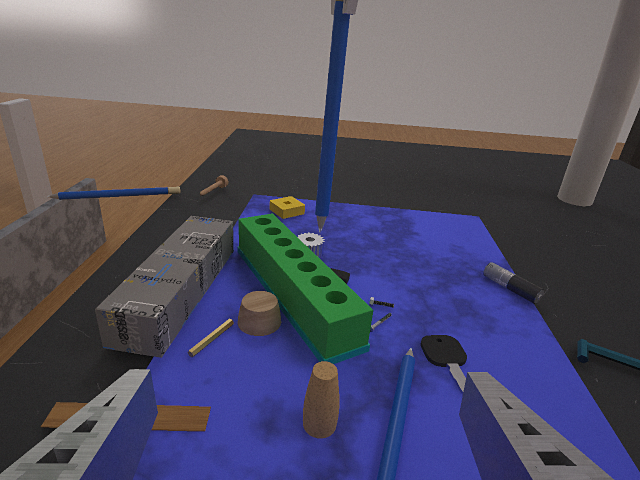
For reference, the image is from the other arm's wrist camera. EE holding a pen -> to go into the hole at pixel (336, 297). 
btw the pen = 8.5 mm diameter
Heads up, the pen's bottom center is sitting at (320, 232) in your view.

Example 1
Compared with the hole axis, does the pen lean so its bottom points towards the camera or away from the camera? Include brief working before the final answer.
If it were straight, the pen would be seen about 64° from end-on
It's seen about 68° from end-on
Its upper end leans 68 - 64 = 4° away from the camera, so its bottom points towards the camera
So: Towards
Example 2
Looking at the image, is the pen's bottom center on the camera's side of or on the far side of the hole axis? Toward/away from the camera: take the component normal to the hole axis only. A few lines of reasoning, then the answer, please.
Bottom at (320, 232), hole at (336, 297)
Gap along the axis ≈ 45.0 mm
Pushed straight in, it lands at (315, 291)
Its miss has a component of 3.7 px away from the camera
Scale that way ≈ 0.85 px/mm
Offset = 3.7 / 0.85 = 4.4 mm
So: Far side
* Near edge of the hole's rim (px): (336, 303)
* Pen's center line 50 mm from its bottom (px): (327, 153)
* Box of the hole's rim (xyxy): [325, 290, 347, 303]
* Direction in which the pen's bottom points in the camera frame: [-0.09, 0.92, 0.39]
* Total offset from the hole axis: 15.2 mm
